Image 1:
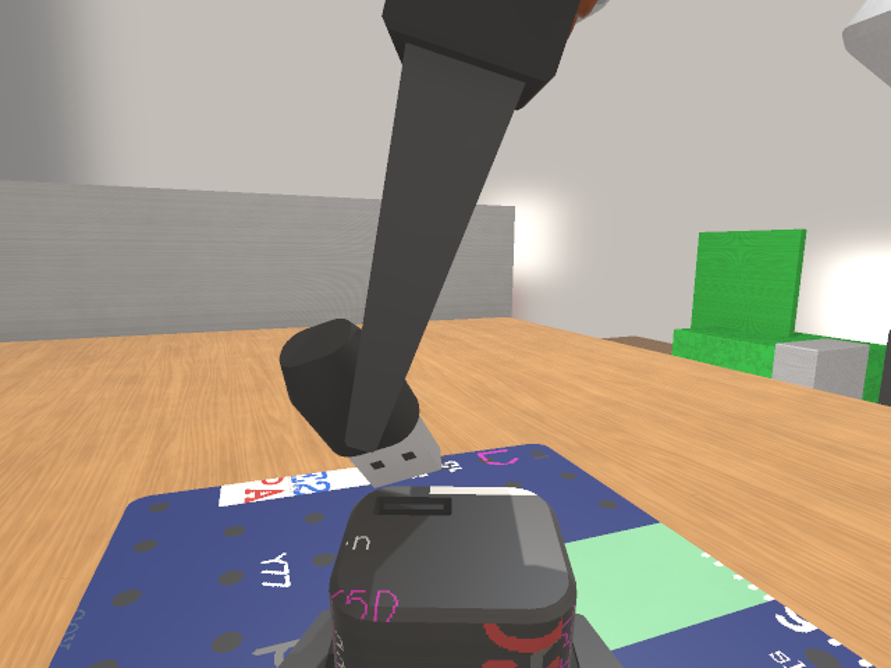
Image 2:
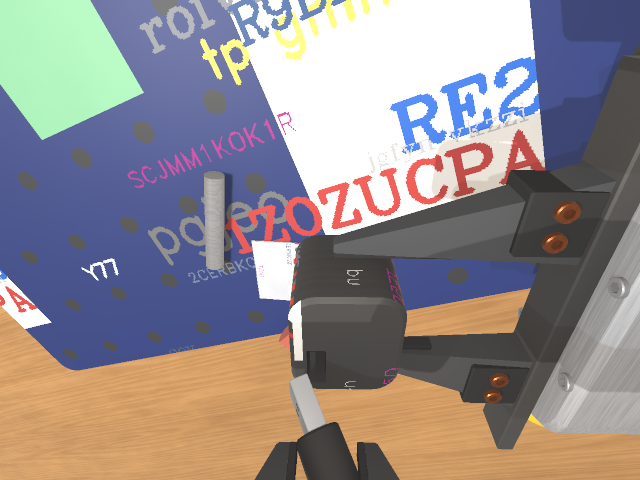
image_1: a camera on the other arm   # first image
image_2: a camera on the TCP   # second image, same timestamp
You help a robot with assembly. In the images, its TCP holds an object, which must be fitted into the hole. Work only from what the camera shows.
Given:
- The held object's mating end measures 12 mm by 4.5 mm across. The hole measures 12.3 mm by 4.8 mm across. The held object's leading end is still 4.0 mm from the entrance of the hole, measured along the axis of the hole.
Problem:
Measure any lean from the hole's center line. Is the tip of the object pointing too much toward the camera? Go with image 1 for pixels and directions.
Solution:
No

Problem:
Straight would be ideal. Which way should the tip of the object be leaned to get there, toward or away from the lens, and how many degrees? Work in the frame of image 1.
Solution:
Toward the lens, 23°

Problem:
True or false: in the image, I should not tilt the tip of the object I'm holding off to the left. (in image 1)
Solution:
False

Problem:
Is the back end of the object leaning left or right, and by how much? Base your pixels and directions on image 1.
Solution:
Left, 22°

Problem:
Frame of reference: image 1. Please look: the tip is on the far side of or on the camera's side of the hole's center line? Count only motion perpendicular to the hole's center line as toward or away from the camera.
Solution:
Far side

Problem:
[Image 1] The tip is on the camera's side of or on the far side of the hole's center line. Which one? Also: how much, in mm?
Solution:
Far side, 4.6 mm

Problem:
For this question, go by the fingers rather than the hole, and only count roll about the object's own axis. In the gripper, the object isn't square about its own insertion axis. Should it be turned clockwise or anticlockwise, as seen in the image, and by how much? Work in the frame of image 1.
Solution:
anticlockwise, 5°

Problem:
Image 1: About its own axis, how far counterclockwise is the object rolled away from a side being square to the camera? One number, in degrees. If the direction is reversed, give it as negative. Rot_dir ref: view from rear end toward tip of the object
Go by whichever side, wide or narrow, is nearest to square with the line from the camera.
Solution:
-29

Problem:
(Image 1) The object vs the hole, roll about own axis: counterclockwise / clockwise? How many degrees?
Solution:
Counterclockwise, 1°
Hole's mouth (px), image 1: (413, 505)
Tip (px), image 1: (407, 468)
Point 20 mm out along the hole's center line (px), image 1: (410, 389)
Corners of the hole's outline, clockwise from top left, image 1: (376, 496), (451, 497), (451, 515), (372, 514)
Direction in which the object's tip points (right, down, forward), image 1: [0.35, 0.70, 0.62]
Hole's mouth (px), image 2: (316, 367)
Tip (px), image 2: (297, 383)
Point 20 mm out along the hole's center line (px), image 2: (314, 446)
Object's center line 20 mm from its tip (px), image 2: (330, 471)
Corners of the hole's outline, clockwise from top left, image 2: (306, 350), (325, 350), (325, 382), (307, 382)
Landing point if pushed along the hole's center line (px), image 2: (298, 370)
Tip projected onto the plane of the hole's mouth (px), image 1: (408, 489)

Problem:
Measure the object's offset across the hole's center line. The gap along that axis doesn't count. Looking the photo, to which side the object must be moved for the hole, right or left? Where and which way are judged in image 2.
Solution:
Right

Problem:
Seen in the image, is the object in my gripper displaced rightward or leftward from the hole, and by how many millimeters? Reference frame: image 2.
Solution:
Leftward, 4.5 mm
